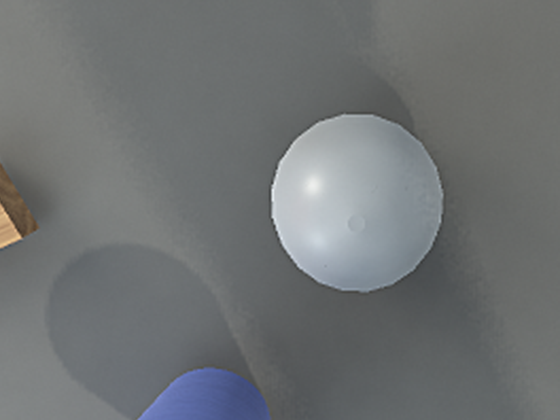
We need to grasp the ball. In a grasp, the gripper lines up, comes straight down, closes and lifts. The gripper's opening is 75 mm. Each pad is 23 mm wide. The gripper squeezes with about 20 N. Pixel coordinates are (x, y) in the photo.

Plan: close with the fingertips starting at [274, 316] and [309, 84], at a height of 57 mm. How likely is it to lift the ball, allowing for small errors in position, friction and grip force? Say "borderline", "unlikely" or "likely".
unlikely
